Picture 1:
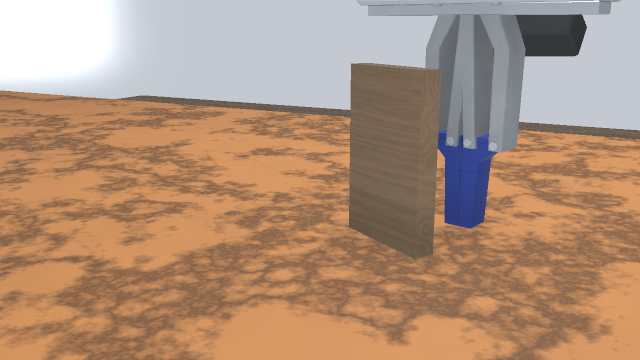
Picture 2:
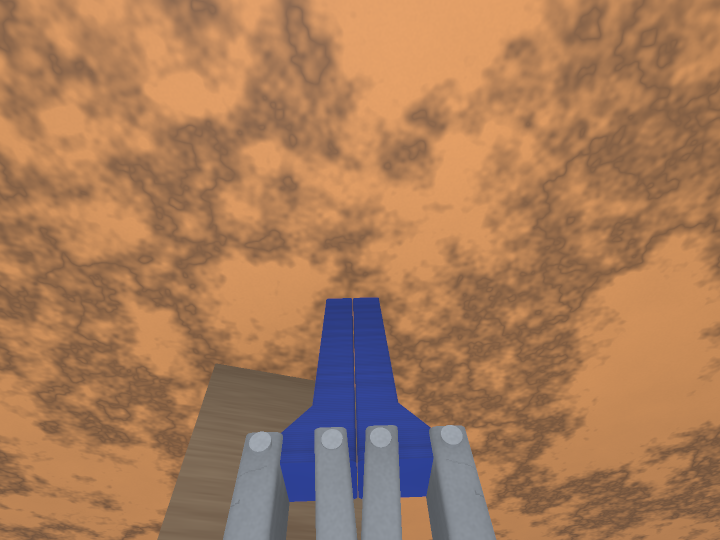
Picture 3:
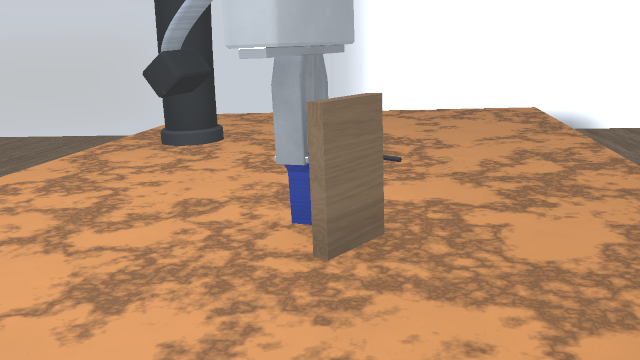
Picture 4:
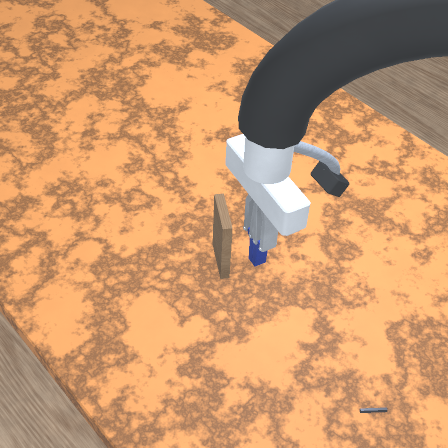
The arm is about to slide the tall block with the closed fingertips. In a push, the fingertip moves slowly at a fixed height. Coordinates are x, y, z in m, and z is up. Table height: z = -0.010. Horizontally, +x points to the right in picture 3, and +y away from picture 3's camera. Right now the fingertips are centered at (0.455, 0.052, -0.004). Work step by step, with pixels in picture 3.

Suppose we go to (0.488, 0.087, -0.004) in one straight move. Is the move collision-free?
Path of the gripper's tip: (307, 220) to (350, 205)
Height above the table: 0.006 m to 0.006 m
Nothing is in the way.
Answer: Yes.
